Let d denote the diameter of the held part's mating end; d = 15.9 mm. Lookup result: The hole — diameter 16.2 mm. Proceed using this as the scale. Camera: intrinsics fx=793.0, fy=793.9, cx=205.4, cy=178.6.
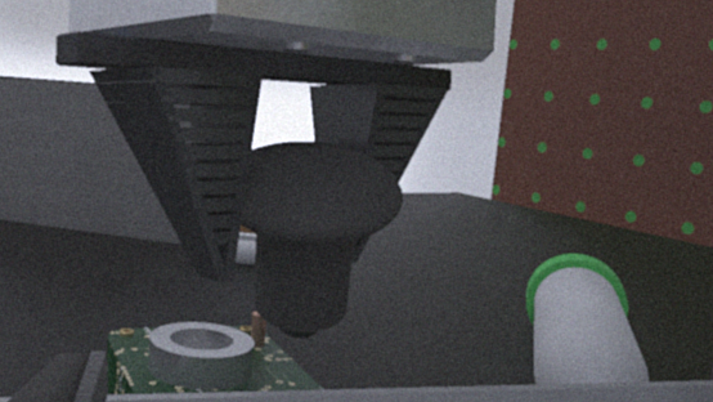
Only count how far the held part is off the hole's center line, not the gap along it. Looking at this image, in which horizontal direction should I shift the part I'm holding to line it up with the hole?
To the left.
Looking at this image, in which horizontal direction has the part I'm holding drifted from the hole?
To the right.
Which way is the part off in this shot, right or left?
It's off to the right.
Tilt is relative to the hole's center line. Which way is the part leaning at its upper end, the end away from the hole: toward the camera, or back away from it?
Toward the camera
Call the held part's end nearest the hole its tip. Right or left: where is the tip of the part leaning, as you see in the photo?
right
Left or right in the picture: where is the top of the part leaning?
Left
